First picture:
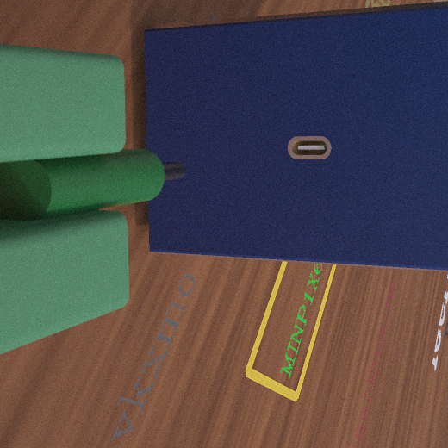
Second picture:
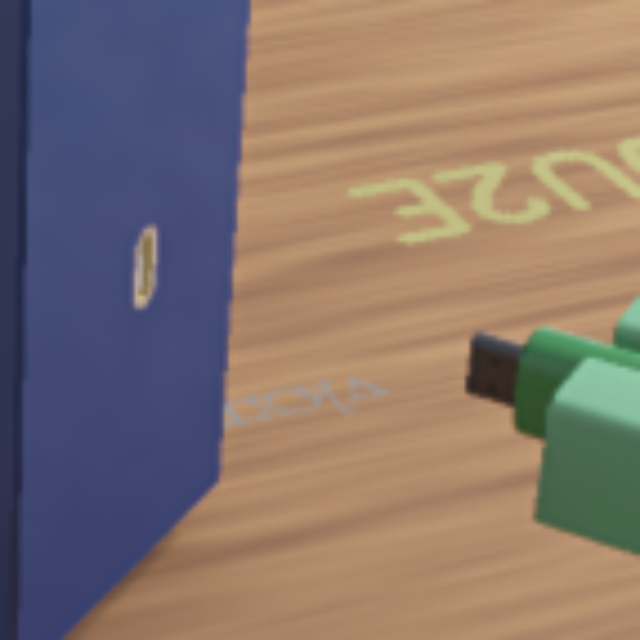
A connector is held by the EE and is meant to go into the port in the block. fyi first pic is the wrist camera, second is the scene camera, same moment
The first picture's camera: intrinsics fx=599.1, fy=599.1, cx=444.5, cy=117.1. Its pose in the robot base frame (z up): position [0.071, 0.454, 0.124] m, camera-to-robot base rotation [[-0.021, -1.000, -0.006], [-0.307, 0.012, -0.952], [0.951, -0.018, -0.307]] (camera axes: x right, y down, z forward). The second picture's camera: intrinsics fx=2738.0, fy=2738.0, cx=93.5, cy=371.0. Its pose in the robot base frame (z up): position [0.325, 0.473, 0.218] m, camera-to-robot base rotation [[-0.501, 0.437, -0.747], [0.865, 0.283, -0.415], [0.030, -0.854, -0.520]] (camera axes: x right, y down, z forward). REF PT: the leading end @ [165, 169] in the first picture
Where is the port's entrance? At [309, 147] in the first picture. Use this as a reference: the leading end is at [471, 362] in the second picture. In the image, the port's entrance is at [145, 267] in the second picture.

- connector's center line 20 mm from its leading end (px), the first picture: [44, 185]
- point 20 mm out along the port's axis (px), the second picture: [290, 312]
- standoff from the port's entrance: 43.3 mm
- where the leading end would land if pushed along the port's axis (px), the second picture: [148, 263]
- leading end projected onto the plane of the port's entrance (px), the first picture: [310, 151]
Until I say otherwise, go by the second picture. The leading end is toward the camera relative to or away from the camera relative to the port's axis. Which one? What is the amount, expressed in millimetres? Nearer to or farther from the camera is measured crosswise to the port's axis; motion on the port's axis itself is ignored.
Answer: away, 0.6 mm
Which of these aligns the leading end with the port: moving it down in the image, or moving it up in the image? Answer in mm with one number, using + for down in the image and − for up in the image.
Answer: 0.6
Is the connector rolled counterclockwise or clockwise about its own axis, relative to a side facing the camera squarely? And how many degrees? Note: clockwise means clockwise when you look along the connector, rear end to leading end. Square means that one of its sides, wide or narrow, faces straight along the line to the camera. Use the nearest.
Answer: Unclear from this view: probably between 18° counterclockwise and 48° counterclockwise. A closer look or another angle would help.
